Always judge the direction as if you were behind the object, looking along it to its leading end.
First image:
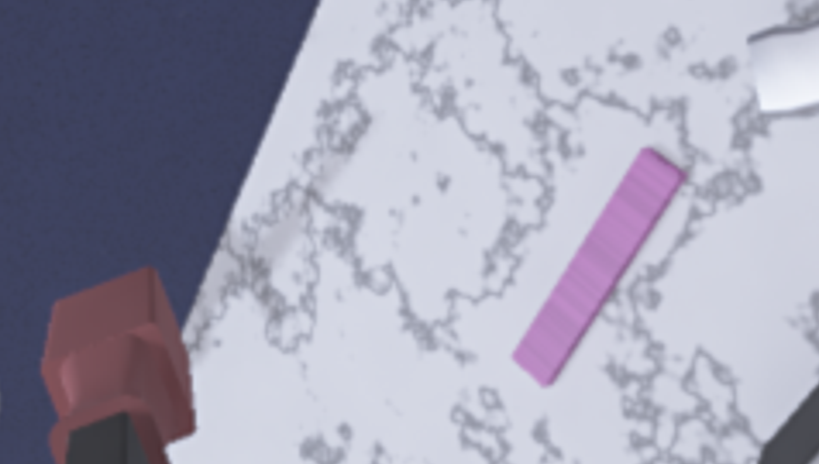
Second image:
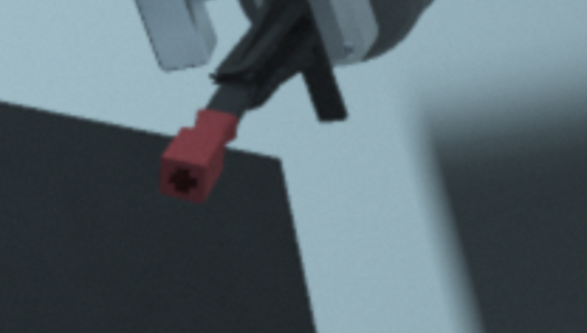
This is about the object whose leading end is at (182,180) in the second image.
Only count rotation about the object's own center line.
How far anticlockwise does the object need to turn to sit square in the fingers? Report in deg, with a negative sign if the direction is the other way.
-22
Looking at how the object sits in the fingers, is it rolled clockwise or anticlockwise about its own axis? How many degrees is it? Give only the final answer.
Anticlockwise, 22 deg
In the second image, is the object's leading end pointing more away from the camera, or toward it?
Toward
